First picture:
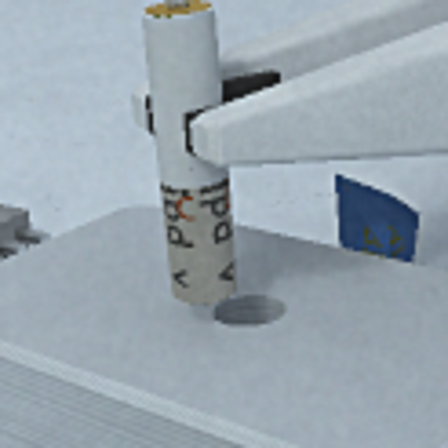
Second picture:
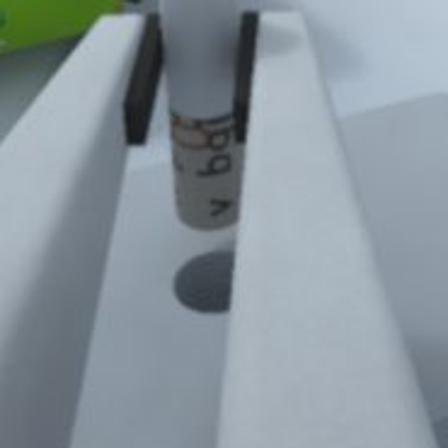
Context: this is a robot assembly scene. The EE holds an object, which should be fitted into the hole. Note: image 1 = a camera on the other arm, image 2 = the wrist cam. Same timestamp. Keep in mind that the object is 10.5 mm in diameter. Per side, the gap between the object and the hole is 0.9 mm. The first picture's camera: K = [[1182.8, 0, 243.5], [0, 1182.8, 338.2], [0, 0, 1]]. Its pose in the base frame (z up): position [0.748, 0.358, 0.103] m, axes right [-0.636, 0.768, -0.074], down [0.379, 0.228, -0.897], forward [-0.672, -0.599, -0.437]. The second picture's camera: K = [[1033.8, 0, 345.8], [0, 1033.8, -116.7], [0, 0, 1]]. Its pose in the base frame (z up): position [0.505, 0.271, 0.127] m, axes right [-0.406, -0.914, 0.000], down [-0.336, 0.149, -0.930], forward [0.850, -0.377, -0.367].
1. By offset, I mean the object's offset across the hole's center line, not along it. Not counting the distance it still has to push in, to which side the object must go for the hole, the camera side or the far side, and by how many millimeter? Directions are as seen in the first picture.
To the far side, 4 mm.
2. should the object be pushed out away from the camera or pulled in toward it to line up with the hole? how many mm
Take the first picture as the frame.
pushed out away from the camera, 4 mm
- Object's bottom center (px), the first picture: [205, 291]
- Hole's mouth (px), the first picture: [249, 310]
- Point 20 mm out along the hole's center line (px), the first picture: [240, 194]
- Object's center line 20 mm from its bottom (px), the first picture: [193, 170]
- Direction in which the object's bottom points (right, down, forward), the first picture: [0.07, 0.90, 0.44]
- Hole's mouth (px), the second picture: [216, 281]
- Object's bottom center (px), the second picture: [212, 208]
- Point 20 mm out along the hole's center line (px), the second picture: [210, 162]
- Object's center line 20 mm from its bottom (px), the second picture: [205, 90]
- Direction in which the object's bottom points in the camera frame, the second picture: [0.00, 0.93, 0.37]
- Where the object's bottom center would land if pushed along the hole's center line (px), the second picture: [214, 241]
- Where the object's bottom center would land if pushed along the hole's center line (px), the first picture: [208, 325]
